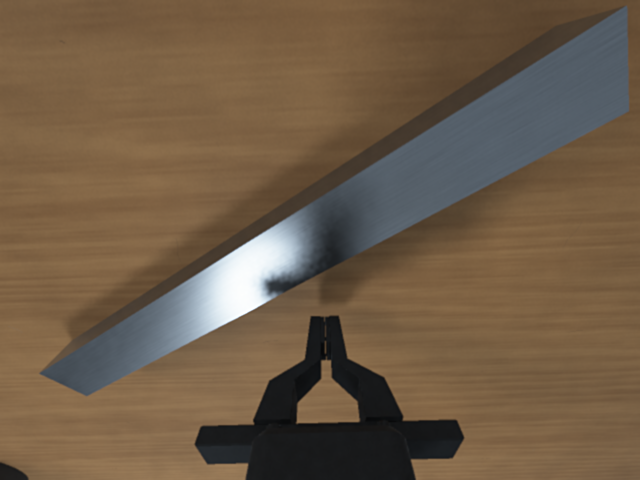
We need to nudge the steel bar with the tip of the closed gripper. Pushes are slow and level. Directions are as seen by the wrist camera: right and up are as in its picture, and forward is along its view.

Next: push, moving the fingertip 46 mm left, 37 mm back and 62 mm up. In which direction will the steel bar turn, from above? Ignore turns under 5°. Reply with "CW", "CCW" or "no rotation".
CCW

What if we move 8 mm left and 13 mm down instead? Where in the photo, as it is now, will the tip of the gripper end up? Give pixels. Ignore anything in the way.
(309, 350)

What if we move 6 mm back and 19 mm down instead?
(325, 366)
